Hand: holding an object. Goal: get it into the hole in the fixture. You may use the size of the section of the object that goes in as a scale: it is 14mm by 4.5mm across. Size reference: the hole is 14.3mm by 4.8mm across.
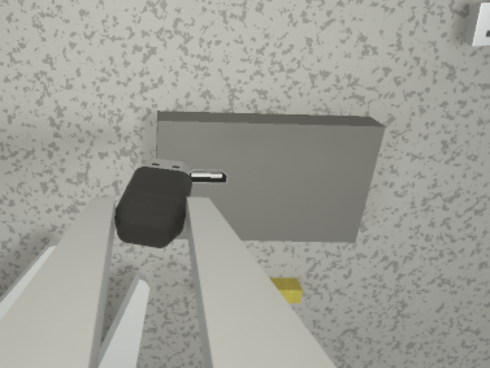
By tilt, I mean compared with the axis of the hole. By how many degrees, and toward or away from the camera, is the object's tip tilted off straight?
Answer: 3 degrees, away from the camera.
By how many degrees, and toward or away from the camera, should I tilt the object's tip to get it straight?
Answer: 3 degrees, toward the camera.
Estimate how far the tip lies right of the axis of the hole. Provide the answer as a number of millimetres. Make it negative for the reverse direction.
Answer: -12.3
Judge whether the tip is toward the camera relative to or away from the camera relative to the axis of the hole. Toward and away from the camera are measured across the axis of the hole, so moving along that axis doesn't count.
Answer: Toward
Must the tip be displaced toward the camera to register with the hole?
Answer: No
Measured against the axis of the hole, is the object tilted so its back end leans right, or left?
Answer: Left
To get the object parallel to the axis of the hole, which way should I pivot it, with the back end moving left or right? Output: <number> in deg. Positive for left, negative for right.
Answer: -11
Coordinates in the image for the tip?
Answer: (167, 166)
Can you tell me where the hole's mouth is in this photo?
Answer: (207, 176)
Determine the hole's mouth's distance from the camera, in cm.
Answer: 14.6 cm
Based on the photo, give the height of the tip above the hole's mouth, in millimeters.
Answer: 17.8 mm
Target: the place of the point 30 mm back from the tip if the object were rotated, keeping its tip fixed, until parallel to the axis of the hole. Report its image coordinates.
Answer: (172, 224)
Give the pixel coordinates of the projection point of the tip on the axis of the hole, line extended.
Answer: (214, 203)
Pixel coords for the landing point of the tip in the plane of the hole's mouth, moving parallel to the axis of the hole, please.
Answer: (165, 142)
